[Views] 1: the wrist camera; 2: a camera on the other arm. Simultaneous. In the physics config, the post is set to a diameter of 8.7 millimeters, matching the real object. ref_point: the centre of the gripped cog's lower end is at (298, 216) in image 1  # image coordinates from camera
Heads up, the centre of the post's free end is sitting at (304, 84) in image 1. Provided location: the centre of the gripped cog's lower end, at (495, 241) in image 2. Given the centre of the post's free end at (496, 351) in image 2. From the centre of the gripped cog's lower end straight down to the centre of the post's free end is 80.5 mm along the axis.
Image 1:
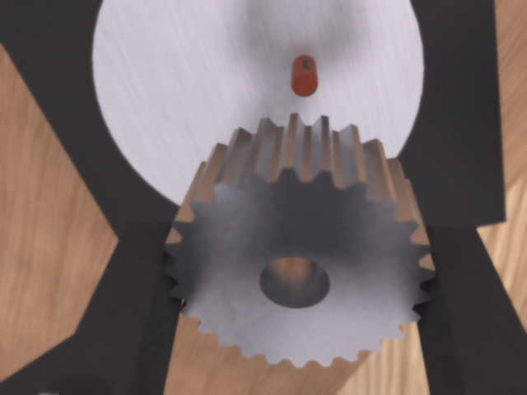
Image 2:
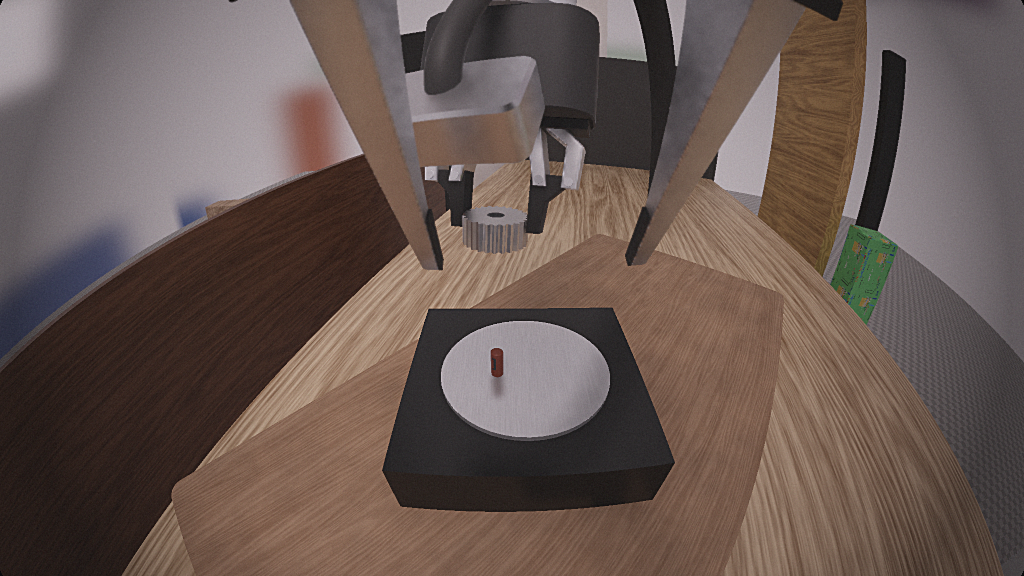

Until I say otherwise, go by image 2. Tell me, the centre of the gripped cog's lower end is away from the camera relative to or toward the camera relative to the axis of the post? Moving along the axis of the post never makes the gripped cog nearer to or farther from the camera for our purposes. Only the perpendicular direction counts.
toward

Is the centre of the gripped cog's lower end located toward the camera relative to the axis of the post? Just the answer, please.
yes
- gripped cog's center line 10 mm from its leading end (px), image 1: (296, 258)
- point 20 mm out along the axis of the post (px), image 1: (305, 106)
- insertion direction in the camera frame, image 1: [0.07, -0.52, 0.85]
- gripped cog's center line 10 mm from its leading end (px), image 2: (495, 224)
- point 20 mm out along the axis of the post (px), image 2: (496, 327)
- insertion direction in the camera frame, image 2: [0.00, 0.87, 0.50]
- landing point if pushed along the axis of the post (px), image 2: (497, 354)
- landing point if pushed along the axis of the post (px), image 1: (299, 74)

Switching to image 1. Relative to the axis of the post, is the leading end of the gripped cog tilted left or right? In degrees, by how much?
2° right

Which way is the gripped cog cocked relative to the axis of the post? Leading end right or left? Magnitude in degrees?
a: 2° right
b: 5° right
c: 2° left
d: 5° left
a
